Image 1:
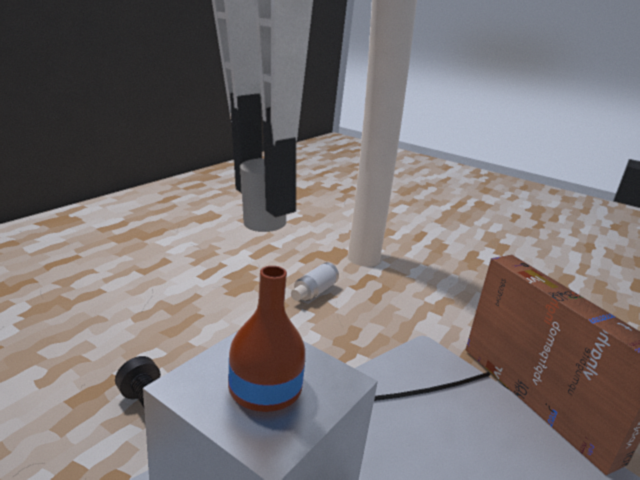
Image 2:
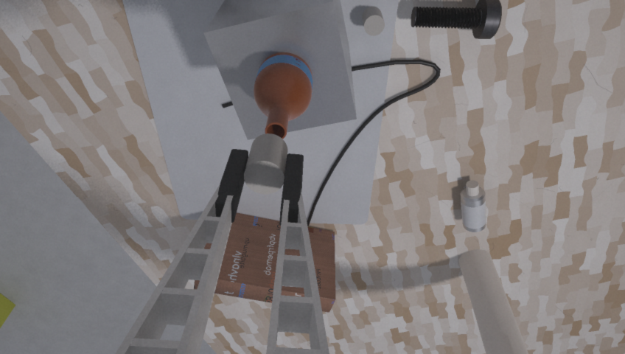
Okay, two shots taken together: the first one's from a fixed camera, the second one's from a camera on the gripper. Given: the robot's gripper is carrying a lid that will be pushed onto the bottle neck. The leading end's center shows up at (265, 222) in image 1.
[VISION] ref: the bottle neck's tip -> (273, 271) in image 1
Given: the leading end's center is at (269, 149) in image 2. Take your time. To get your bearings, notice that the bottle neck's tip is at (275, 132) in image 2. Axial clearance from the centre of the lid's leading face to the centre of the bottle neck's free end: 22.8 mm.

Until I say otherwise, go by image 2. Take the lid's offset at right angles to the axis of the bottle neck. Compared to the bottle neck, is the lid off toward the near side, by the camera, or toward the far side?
Toward the near side, 5.5 mm.
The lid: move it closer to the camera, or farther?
Farther
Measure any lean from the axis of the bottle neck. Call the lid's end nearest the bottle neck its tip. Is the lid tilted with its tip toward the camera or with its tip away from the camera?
It's tilted 5° with its tip away from the camera.
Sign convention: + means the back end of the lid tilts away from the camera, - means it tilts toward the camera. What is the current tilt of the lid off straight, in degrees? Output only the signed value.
-5
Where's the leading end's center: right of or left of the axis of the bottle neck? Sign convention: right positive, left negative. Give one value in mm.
-1.4
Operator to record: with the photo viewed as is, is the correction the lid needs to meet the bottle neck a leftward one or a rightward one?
Rightward
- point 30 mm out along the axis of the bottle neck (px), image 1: (278, 202)
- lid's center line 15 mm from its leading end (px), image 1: (263, 185)
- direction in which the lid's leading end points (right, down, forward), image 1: [-0.02, 0.88, 0.47]
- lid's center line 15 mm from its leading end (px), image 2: (266, 167)
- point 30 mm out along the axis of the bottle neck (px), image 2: (269, 169)
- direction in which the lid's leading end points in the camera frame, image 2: [0.01, -0.56, 0.83]
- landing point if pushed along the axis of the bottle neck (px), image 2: (274, 122)
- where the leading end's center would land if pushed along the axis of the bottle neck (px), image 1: (262, 275)
